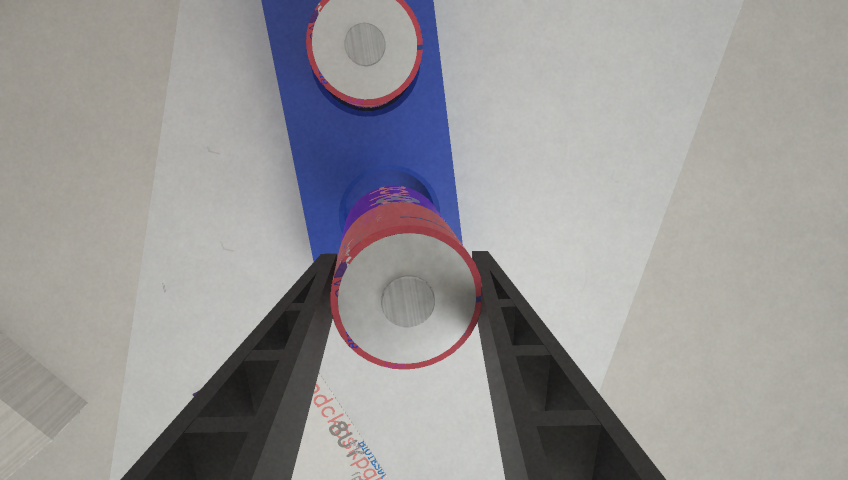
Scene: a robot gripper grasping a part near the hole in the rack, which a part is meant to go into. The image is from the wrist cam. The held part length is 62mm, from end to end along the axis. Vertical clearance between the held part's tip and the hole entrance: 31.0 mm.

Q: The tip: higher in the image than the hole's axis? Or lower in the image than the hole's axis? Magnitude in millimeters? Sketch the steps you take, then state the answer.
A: Tip at (394, 235), hole at (390, 216)
Gap along the axis ≈ 31.0 mm
Pushed straight in, it lands at (390, 216)
Its miss has a component of 0.9 px toward the bottom of the picture
Scale that way ≈ 2.51 px/mm
Offset = 0.9 / 2.51 = 0.4 mm
So: lower, 0.4 mm

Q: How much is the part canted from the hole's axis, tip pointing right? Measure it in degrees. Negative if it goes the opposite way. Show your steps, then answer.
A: Tip at (394, 235)
50 mm back along its center line: (404, 284)
If it were straight, that would be at (404, 283)
The difference has a component of 0.1 px left
At about 4.24 px/mm, that's 0.1 / 4.24 = 0.0 mm
Its rear end leans asin(0.0 / 50) = 0° that way
So: 0

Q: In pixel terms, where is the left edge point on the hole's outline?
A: (344, 217)

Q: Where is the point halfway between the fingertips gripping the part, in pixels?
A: (405, 270)

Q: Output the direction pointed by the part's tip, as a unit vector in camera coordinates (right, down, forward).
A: [-0.11, -0.24, 0.97]
